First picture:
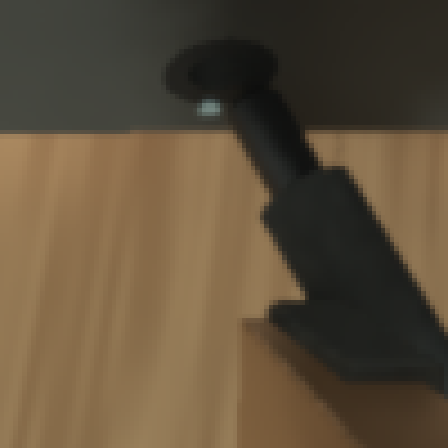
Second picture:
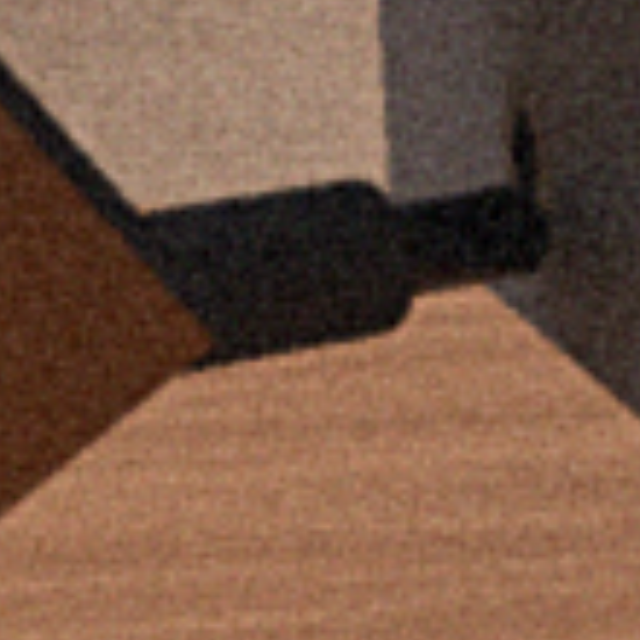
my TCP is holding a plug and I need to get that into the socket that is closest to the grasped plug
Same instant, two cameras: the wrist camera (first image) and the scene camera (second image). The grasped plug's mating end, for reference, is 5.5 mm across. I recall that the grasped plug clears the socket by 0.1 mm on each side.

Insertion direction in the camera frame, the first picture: [-0.03, -0.89, 0.45]
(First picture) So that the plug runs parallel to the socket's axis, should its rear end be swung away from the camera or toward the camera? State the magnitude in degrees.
Toward, 5°
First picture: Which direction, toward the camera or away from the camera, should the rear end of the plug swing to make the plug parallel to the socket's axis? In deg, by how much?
Toward, 5°
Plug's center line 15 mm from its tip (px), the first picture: (326, 232)
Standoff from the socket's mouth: 0.8 mm
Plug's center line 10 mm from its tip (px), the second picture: (383, 253)
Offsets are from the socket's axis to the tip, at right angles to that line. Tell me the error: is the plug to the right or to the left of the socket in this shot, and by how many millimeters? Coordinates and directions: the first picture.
To the right, 2.3 millimeters
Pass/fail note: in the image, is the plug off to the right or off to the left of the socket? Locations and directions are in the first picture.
Off to the right
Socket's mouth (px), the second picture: (526, 157)
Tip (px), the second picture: (529, 227)
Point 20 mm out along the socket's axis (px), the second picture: (173, 184)
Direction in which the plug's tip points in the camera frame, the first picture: [-0.39, -0.83, 0.40]
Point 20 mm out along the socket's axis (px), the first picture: (243, 267)
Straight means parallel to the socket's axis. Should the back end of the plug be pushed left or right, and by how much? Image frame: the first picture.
Left, 21°
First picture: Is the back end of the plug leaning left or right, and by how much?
Right, 21°
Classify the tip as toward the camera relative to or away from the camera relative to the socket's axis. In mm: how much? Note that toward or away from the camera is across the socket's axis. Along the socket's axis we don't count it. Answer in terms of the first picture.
Away, 4.2 mm
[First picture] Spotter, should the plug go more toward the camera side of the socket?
Yes
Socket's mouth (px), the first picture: (220, 72)
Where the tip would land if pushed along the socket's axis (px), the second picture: (544, 226)
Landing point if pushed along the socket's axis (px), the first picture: (248, 92)
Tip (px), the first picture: (249, 100)
